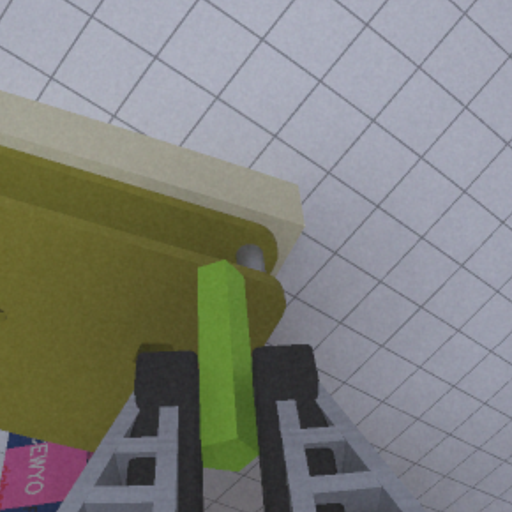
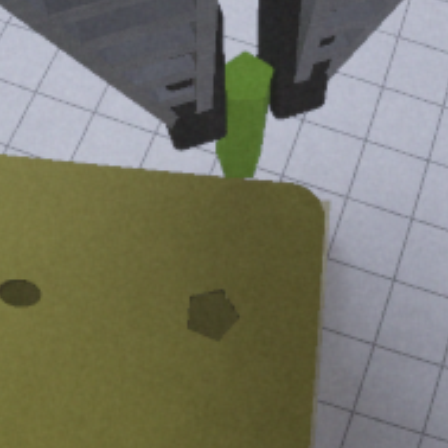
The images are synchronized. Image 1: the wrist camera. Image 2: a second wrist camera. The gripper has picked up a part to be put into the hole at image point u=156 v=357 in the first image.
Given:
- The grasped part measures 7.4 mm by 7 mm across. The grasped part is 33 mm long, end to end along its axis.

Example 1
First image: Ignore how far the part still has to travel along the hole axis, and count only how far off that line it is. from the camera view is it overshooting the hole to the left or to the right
to the right
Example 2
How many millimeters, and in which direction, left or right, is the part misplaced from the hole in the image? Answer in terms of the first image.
10.3 mm, right
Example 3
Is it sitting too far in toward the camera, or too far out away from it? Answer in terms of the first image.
Too far in toward the camera
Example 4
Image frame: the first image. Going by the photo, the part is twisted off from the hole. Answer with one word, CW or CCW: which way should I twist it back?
CW
